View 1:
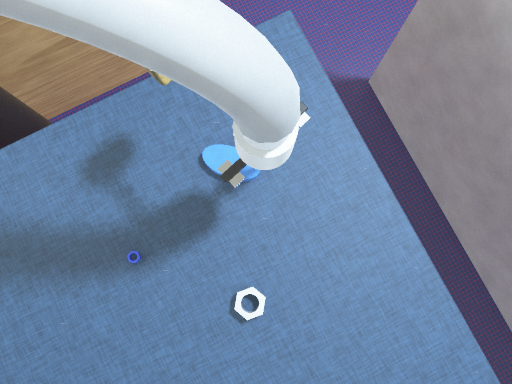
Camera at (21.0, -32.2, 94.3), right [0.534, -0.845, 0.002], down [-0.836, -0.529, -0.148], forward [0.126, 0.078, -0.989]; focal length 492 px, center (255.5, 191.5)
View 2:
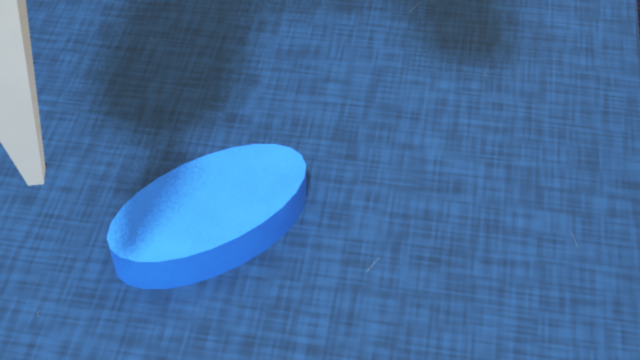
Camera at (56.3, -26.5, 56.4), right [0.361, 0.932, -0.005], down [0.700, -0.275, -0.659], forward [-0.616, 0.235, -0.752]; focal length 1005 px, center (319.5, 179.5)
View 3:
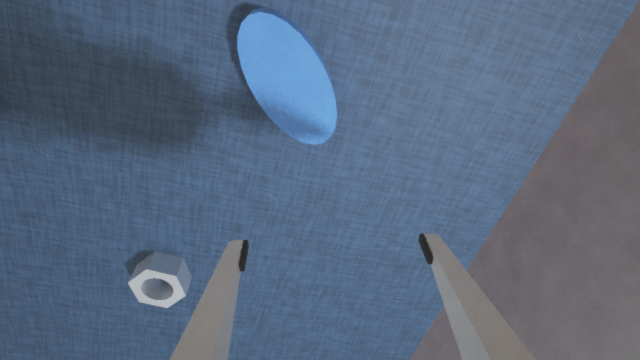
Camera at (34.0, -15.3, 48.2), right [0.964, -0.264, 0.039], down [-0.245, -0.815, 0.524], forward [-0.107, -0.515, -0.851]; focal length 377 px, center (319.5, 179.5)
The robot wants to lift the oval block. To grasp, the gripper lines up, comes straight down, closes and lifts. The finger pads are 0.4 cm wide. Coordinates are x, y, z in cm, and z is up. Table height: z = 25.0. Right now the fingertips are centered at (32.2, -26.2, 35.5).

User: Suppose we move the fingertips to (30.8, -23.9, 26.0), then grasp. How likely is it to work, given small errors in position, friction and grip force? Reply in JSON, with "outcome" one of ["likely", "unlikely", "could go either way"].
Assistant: {"outcome": "could go either way"}
